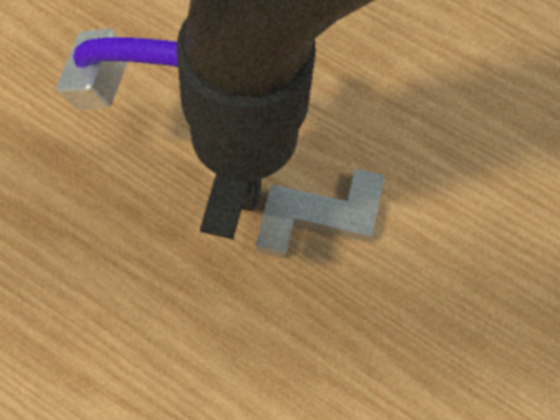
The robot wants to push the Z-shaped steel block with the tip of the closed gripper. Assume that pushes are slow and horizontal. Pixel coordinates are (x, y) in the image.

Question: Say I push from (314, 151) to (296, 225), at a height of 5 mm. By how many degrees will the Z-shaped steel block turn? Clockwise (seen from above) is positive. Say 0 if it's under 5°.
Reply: -25
